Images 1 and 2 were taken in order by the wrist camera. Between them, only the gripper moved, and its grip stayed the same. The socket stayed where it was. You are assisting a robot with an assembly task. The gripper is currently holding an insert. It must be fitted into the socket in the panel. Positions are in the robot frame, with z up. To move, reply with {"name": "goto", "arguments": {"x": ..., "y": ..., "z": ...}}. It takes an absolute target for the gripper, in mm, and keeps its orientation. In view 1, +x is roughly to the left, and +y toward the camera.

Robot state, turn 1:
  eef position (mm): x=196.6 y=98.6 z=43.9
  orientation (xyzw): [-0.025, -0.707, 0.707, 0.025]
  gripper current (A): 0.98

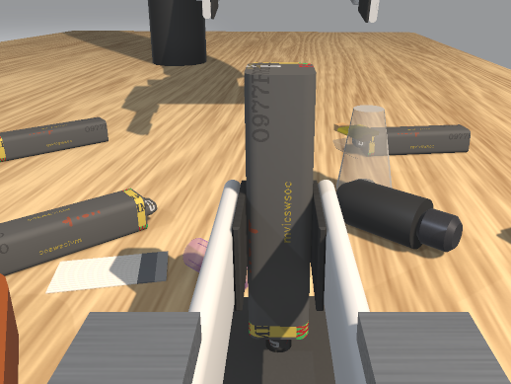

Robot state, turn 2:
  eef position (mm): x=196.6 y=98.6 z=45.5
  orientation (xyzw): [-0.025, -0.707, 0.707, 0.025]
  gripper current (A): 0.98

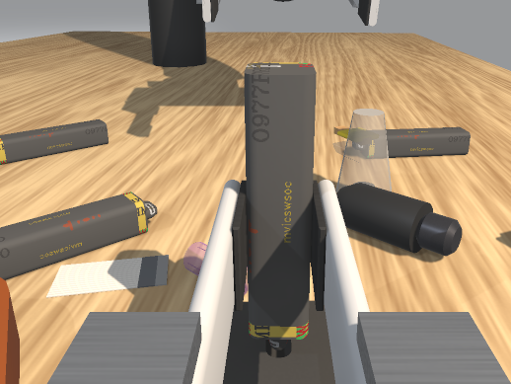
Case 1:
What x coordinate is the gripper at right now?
196.6
